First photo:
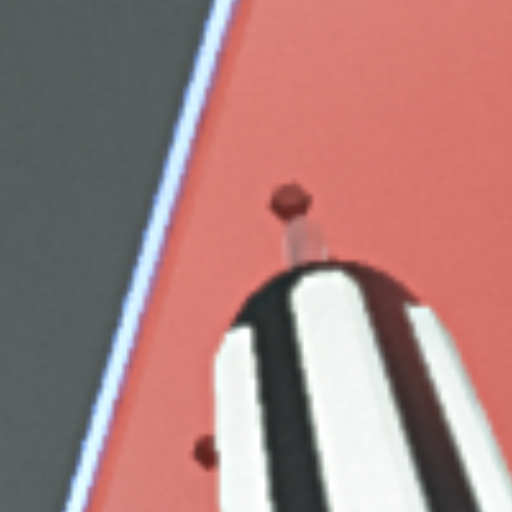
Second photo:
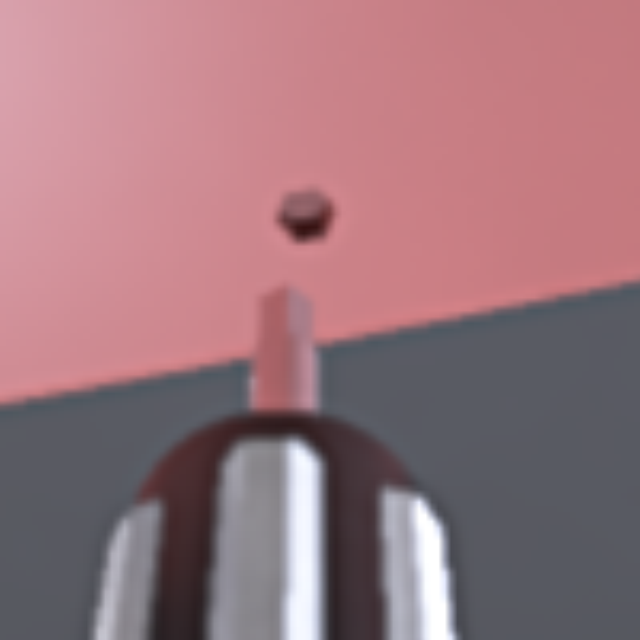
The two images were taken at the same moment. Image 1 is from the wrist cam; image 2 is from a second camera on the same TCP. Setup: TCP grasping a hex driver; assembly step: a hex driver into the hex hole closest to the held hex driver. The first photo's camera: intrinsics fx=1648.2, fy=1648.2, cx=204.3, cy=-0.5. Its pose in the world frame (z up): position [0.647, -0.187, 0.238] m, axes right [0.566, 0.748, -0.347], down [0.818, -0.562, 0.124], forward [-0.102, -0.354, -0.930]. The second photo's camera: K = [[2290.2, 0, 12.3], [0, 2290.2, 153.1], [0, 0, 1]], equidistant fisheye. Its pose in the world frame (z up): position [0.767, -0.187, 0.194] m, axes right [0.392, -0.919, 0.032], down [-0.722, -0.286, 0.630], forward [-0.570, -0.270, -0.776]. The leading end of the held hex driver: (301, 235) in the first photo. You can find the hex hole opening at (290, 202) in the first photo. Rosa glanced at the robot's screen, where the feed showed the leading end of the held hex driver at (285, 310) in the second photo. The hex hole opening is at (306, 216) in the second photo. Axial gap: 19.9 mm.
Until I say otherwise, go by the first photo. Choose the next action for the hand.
Swing the hex driver's rear end 2° left and 3° to the far side, pivoting on its leading end. Twist it 16° clockwise, as seen from its rear end. Move the hex driver 1 mm left and 3 mm to the far side. Then push it straight in.

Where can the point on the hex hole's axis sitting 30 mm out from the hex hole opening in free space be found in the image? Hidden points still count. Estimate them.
(297, 294)

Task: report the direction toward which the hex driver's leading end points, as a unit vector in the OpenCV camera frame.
[-0.01, -0.17, 0.99]

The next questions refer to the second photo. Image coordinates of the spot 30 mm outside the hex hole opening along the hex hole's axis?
(333, 352)

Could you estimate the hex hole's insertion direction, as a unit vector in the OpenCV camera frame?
[0.05, -0.34, 0.94]

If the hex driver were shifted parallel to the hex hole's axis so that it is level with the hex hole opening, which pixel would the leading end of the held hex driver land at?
(271, 224)

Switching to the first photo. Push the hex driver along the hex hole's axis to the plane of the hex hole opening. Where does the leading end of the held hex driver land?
(296, 179)
